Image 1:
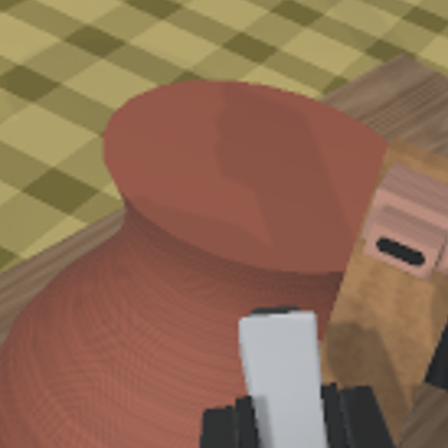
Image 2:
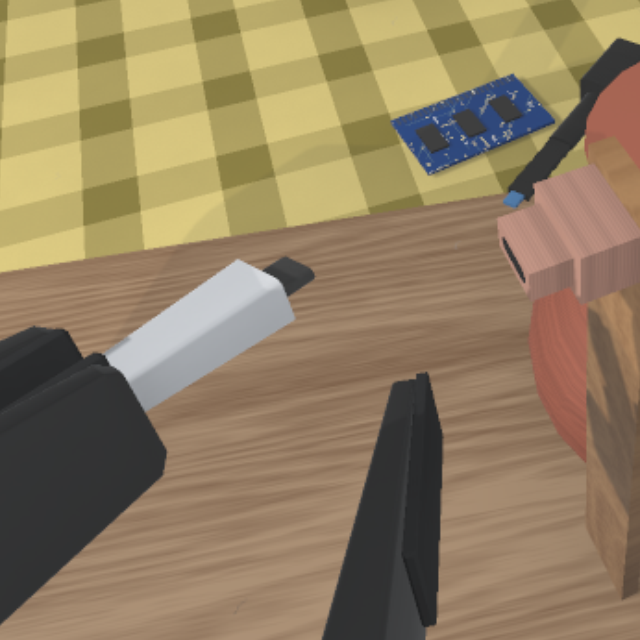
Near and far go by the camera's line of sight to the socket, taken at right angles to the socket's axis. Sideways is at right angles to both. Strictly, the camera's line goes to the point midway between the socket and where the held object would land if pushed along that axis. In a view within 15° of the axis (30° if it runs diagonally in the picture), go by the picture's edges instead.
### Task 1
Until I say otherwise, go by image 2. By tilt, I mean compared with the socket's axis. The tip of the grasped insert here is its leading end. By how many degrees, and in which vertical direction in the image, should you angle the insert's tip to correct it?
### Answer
15° down
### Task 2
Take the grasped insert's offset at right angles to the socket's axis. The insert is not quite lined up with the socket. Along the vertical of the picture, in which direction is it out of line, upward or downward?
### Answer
Upward
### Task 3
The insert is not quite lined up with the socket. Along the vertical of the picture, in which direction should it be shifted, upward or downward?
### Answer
Downward
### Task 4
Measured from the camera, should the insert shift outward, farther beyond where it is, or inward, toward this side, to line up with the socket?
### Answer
Inward
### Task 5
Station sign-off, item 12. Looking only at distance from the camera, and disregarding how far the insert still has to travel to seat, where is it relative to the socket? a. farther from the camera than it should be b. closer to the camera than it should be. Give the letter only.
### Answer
a
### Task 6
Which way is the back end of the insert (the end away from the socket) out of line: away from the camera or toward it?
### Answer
Toward it
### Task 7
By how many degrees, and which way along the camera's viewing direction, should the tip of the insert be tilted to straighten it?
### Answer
22° toward the camera
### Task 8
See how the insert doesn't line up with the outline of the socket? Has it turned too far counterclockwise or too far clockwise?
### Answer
counterclockwise
